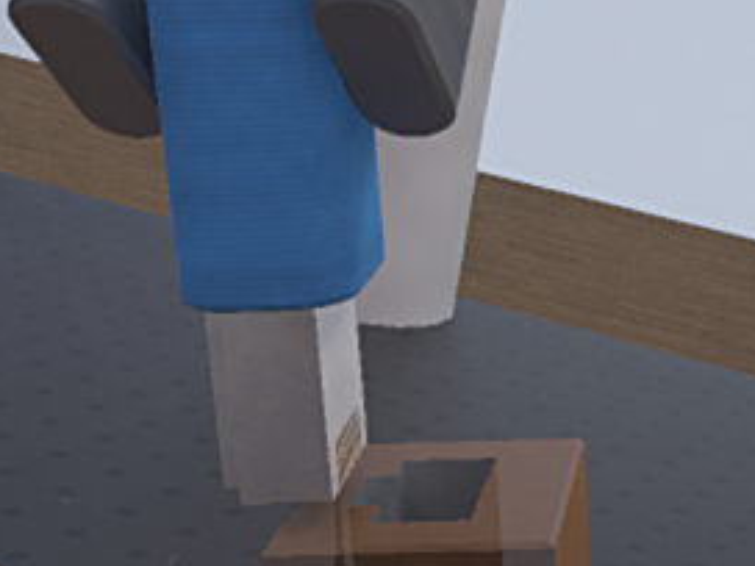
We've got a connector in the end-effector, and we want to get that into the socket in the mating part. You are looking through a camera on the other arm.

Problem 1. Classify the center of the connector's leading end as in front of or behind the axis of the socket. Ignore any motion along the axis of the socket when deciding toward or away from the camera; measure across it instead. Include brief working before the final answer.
Leading end at x=307, y=474, socket at x=435, y=489
Gap along the axis ≈ 1.3 mm
Pushed straight in, it lands at x=308, y=490
Its miss has a component of 13.1 px away from the viewer
Scale that way ≈ 4.83 px/mm
Offset = 13.1 / 4.83 = 2.7 mm
Final answer: behind

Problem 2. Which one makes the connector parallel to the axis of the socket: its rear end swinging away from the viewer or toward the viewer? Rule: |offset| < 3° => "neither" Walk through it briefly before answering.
If it were straight, the connector would be seen about 70° from end-on
It's seen about 69° from end-on
Its rear end leans 70 - 69 = 1° toward the viewer, so its leading end points away from the viewer
Final answer: neither

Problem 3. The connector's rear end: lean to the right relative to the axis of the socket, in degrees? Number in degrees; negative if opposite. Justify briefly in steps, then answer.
Leading end at x=307, y=474
30 mm back along its center line: x=268, y=81
If it were straight, that would be at x=271, y=80
The difference has a component of 3.2 px to the left
At about 14.63 px/mm, that's 3.2 / 14.63 = 0.2 mm
Its rear end leans asin(0.2 / 30) = 0° that way
Final answer: 0
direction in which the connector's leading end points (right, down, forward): [0.03, 0.97, 0.23]
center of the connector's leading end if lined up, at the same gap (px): x=434, y=472
